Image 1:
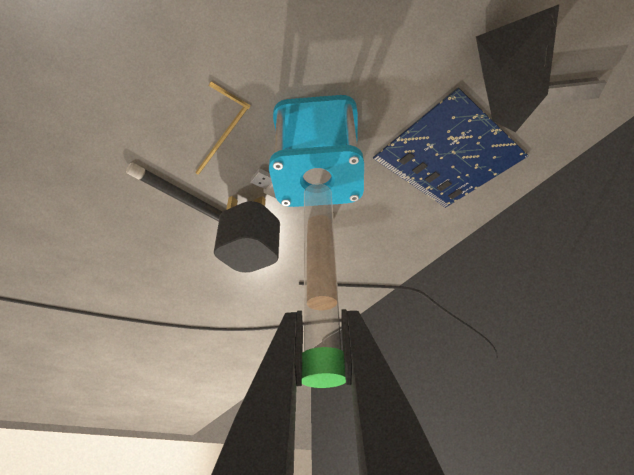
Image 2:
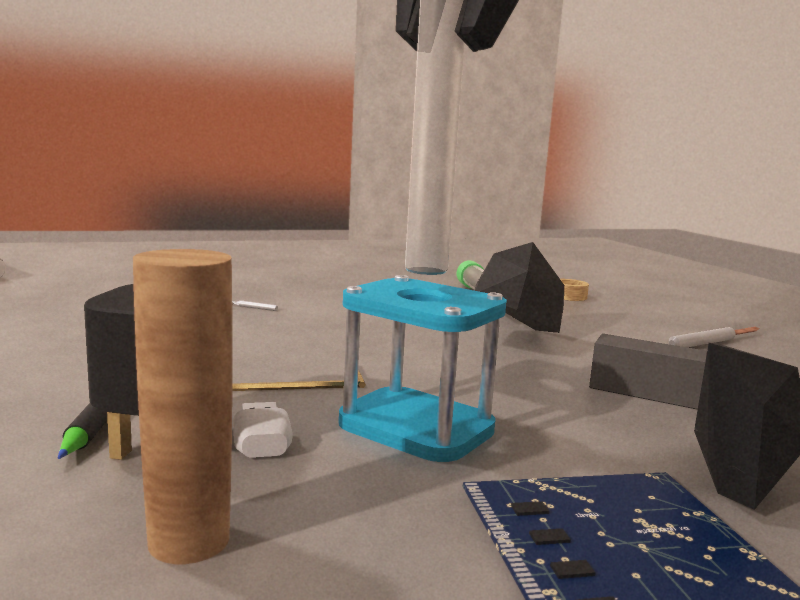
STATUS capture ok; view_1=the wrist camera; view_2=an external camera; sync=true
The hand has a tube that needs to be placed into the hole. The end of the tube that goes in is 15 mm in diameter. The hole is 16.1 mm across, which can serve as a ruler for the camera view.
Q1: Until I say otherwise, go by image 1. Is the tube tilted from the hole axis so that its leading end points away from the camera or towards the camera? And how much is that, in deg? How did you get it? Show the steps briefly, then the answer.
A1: Leading end at (317, 192)
50 mm back along its center line: (320, 271)
If it were straight, that would be at (319, 271)
The difference has a component of 0.1 px away from the camera
At about 1.15 px/mm, that's 0.1 / 1.15 = 0.1 mm
Its back end leans asin(0.1 / 50) = 0° that way
=> 0 deg

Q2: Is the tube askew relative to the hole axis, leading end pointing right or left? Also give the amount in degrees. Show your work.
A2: Leading end at (317, 192)
50 mm back along its center line: (320, 271)
If it were straight, that would be at (319, 271)
The difference has a component of 0.4 px right
At about 2.16 px/mm, that's 0.4 / 2.16 = 0.2 mm
Its back end leans asin(0.2 / 50) = 0° that way
=> 0 deg

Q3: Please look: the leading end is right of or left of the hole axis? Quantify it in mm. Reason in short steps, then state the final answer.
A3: Leading end at (317, 192), hole at (317, 180)
Gap along the axis ≈ 8.6 mm
Pushed straight in, it lands at (317, 180)
Its miss has a component of 0.1 px right
Scale that way ≈ 1.81 px/mm
Offset = 0.1 / 1.81 = 0.1 mm
=> right, 0.1 mm
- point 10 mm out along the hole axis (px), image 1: (317, 194)
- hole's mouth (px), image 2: (424, 294)
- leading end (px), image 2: (426, 270)
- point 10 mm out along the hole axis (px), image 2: (426, 266)
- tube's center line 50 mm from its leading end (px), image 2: (435, 122)
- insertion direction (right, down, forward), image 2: [-0.05, 0.97, 0.24]
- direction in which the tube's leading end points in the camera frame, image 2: [-0.06, 0.97, 0.24]
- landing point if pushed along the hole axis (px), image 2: (424, 294)

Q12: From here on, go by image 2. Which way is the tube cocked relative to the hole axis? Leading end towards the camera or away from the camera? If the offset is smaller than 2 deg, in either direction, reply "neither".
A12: neither
